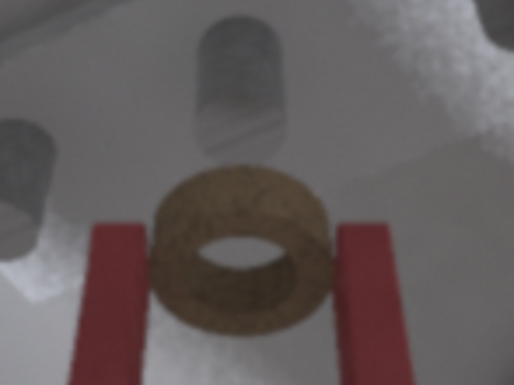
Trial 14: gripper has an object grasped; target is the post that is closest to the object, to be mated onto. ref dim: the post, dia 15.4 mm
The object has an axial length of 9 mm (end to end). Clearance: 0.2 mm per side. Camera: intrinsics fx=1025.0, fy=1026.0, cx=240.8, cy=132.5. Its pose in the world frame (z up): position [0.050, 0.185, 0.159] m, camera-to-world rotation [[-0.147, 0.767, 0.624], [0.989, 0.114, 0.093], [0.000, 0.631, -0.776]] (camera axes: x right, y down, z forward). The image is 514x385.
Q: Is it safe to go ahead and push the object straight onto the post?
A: Yes. It's lined up and straight, so guide it straight on.

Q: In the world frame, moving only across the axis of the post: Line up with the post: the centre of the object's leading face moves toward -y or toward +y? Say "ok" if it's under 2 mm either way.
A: ok

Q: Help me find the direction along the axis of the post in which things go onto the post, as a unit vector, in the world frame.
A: [0.00, 0.00, -1.00]

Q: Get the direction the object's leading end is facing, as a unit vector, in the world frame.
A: [0.00, 0.00, -1.00]

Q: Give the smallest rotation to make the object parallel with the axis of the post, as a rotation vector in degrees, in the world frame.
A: [0, 0, 0]
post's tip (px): (240, 131)
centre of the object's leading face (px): (241, 230)
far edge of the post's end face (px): (240, 167)
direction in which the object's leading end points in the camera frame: [0.00, -0.63, 0.77]
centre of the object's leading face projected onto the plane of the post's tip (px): (241, 131)
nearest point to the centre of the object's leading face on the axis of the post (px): (240, 230)
